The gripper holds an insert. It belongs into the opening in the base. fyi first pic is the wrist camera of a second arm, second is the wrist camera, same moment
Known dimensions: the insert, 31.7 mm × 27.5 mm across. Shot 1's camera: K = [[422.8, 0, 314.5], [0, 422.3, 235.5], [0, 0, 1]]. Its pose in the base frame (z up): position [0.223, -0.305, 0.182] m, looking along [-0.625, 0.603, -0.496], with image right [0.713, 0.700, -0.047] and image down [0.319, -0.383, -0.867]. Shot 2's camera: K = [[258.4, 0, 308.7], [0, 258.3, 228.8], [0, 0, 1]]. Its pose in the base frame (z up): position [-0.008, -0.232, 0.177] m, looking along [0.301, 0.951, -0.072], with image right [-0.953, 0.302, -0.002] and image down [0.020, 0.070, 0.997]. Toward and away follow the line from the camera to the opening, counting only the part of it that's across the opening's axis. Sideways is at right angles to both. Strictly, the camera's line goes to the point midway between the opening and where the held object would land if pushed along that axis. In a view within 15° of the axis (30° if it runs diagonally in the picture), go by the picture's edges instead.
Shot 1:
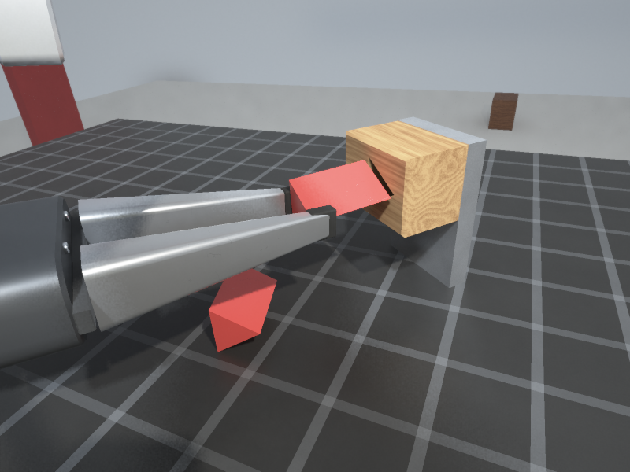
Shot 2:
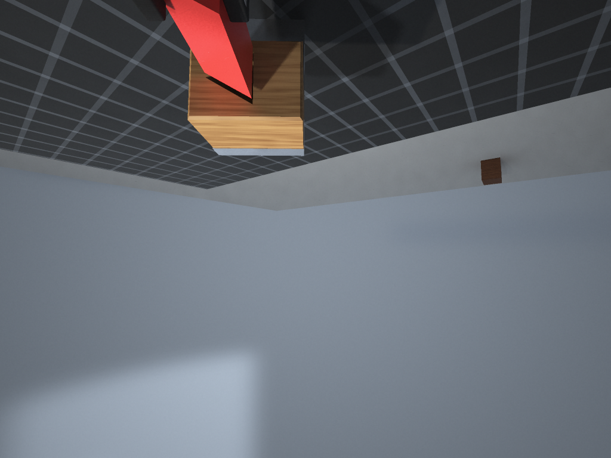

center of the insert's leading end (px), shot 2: (236, 72)
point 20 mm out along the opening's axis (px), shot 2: (226, 51)

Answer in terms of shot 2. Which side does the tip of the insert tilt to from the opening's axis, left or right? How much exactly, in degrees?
right, 1°

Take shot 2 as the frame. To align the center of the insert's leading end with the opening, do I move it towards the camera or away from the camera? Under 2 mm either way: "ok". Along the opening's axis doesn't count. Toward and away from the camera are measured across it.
ok

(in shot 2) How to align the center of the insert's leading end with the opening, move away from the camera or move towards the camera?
towards
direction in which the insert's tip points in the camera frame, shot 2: [0.01, 0.10, 1.00]
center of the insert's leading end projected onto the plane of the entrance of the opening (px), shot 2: (237, 75)
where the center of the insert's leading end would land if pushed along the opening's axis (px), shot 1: (376, 187)
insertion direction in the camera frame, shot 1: [0.89, -0.26, 0.38]
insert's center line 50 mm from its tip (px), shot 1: (301, 209)
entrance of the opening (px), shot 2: (237, 77)
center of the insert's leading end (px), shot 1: (372, 188)
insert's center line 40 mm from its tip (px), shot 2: (208, 5)
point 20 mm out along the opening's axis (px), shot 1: (348, 192)
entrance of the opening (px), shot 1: (376, 184)
